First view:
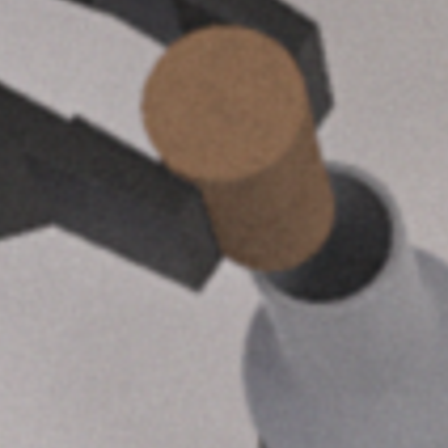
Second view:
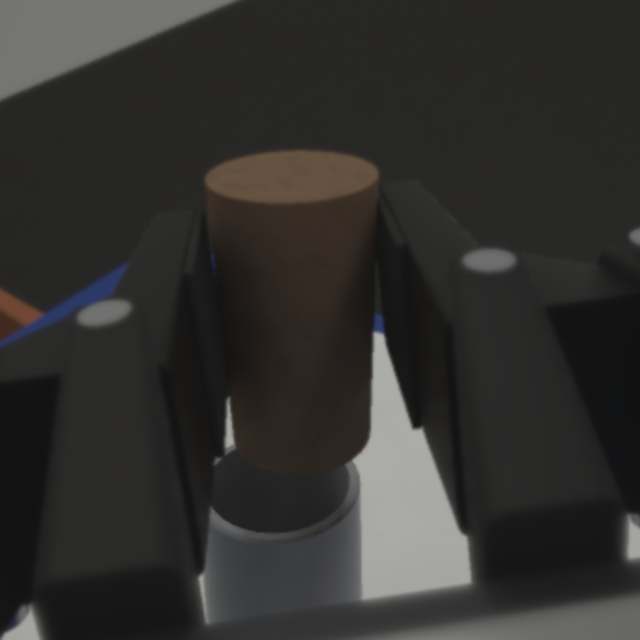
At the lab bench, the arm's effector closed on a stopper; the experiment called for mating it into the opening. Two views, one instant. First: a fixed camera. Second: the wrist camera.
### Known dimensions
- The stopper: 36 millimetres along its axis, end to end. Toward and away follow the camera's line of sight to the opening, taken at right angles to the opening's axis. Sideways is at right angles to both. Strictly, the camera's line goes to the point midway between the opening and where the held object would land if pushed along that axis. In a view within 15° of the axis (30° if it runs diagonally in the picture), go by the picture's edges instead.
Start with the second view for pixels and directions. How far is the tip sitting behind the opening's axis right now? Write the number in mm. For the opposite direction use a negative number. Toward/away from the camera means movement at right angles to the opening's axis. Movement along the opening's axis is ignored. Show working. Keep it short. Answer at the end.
The second view: tip at (301, 429), opening at (278, 480)
The first view: tip at (268, 209), opening at (322, 236)
Let g be the gap along the axis, d the offset away from the second view's camera, and s the offset to the right in the second view
s ≈ 3.6 mm
In the second view it looks 6.2 mm out along the axis: 0.79 g + 0.62 d - 0.01 s = 6.2
In the first view it looks 6.1 mm out along the axis: 0.39 g - 0.74 d - 0.55 s = 6.1
Solving: g = 11.6 mm, d = -4.8 mm
Final answer: -4.8
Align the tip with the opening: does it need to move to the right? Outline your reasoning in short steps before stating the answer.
Tip at (301, 429), opening at (278, 480)
Gap along the axis ≈ 11.8 mm
Pushed straight in, it lands at (304, 502)
Its miss has a component of 25.5 px to the right
Scale that way ≈ 7.0 px/mm
Offset = 25.5 / 7.0 = 3.6 mm
Final answer: No
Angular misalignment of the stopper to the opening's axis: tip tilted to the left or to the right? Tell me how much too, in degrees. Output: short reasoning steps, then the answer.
Tip at (301, 429)
30 mm back along its center line: (293, 223)
If it were straight, that would be at (293, 223)
The difference has a component of 0.0 px to the left
At about 7.98 px/mm, that's 0.0 / 7.98 = 0.0 mm
Its tail end leans asin(0.0 / 30) = 0° that way
Final answer: 0°
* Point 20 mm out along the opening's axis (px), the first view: (302, 183)
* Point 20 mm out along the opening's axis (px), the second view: (272, 359)
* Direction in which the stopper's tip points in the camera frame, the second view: [0.03, 0.96, 0.29]
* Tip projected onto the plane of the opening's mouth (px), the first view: (280, 240)
